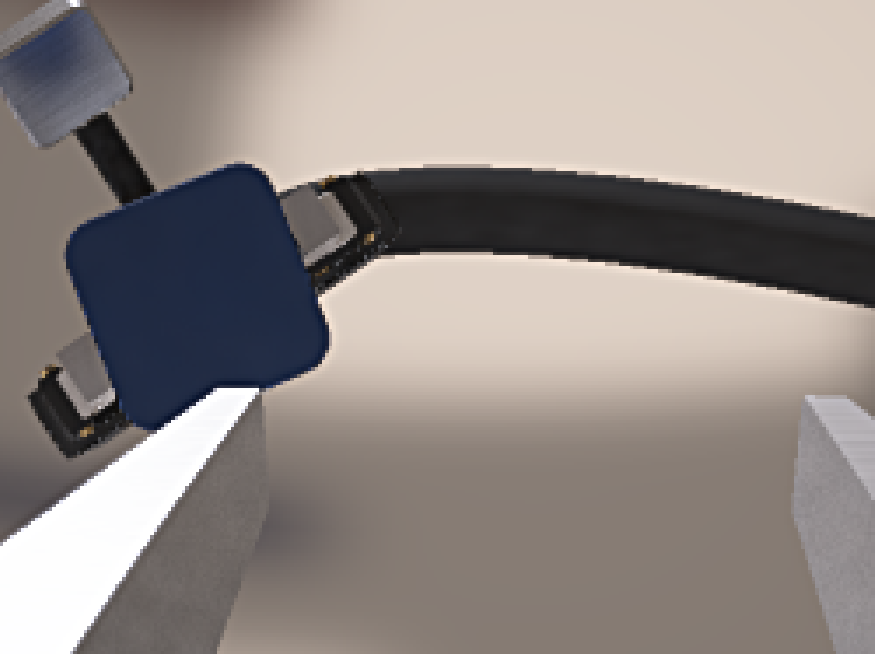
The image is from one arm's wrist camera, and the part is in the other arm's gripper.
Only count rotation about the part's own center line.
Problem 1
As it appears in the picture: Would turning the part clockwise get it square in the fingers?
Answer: No

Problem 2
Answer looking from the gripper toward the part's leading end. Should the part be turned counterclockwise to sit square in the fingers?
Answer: No
